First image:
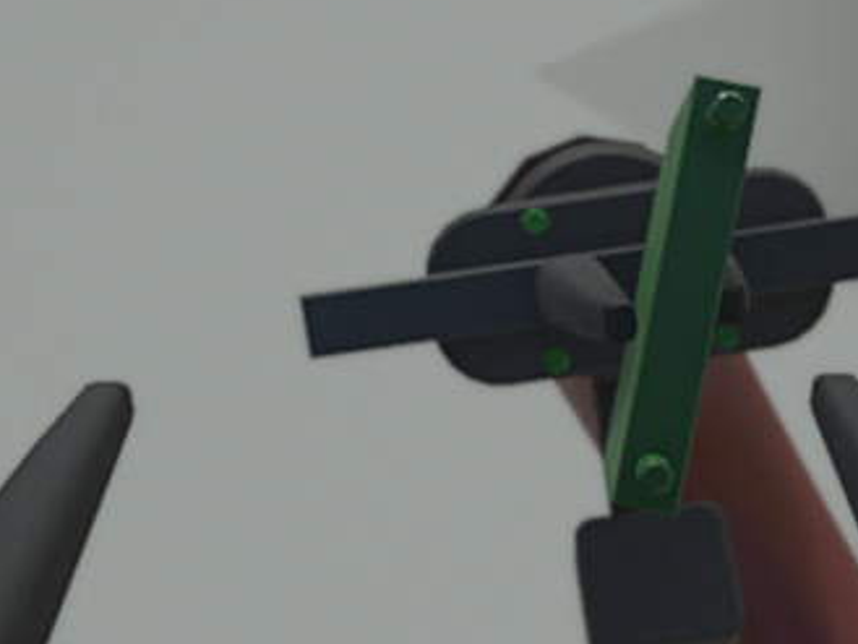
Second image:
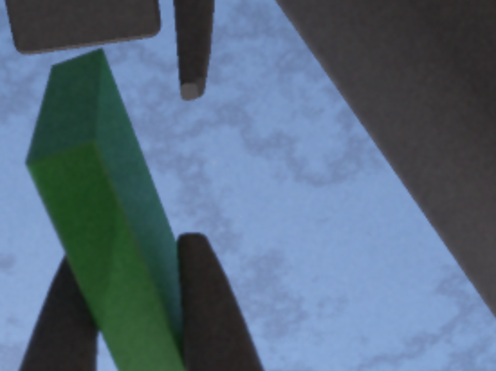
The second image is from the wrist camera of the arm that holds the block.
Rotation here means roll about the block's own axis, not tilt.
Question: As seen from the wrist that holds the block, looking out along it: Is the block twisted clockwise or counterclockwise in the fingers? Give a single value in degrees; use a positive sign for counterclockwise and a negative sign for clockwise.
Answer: 19
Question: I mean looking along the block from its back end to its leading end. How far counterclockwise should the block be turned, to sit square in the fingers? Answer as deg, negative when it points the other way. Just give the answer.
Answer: -19
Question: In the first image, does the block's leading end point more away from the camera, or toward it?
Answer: toward
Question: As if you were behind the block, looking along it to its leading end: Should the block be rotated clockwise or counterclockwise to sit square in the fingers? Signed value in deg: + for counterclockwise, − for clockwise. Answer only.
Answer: -19
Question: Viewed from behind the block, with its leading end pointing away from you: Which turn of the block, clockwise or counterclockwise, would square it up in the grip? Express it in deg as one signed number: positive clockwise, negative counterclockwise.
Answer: 19
